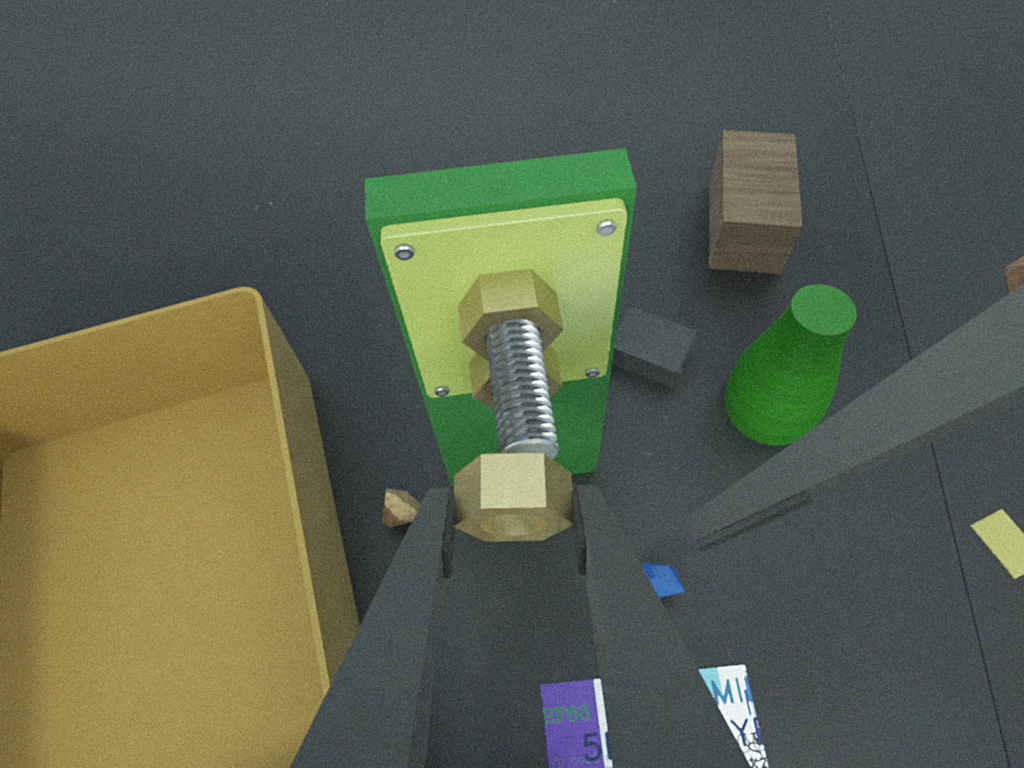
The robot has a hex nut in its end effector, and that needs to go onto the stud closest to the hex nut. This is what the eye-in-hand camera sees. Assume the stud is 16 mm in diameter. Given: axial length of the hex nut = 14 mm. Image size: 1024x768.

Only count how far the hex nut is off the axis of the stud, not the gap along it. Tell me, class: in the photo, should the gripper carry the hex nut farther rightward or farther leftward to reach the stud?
It should carry it farther rightward.

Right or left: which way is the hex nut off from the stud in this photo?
It's off to the left.

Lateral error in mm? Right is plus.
-4.9 mm

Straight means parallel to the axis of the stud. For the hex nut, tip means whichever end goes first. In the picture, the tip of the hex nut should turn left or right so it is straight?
left

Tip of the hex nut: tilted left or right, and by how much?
Right by 6°

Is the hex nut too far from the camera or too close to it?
Too close to the camera, by 3.3 mm.

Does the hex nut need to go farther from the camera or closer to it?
Farther from the camera, by 3.3 mm.
